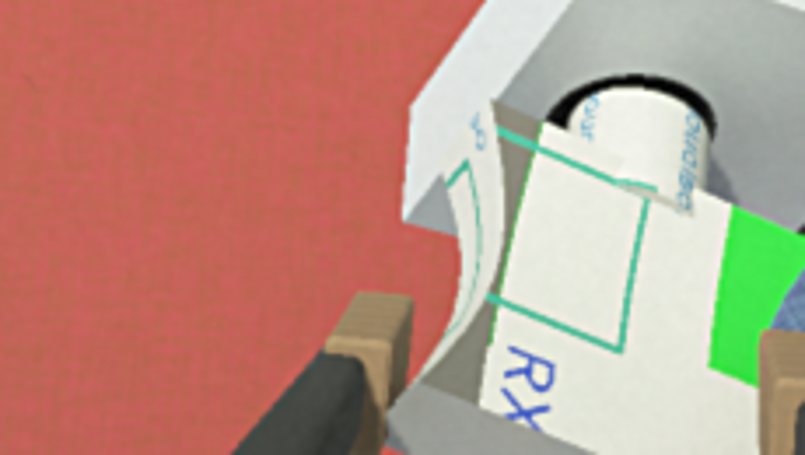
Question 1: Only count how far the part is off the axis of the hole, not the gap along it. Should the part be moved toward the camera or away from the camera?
away from the camera
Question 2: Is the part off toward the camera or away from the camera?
toward the camera
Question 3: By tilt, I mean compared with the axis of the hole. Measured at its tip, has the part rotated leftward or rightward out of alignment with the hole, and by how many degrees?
Rightward, 11°
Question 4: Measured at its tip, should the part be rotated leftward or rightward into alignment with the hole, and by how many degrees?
Leftward, 11°
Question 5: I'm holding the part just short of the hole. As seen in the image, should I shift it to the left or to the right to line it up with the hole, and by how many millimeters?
To the left, 1.1 mm
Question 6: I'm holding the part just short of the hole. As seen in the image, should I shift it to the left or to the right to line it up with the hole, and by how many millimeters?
To the left, 1.1 mm
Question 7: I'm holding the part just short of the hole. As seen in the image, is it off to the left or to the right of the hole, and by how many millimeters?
To the right, 1.1 mm
